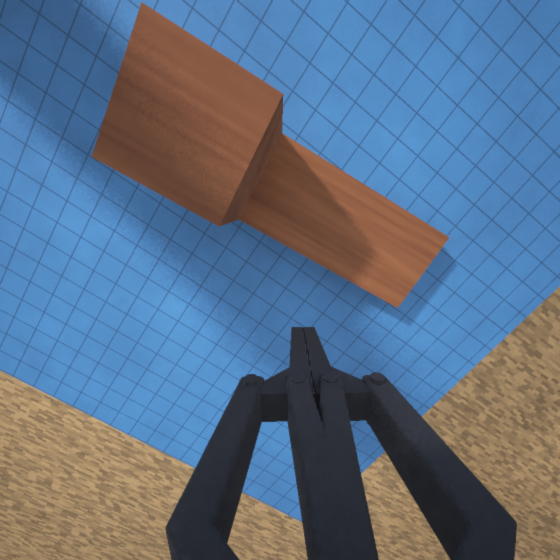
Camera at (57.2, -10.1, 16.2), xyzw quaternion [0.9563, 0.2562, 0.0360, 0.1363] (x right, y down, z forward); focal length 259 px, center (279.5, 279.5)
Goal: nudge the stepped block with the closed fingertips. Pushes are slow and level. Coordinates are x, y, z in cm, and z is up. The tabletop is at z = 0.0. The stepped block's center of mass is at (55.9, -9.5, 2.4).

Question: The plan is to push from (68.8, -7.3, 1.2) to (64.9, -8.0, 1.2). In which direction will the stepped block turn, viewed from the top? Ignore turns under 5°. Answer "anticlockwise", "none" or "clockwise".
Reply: none
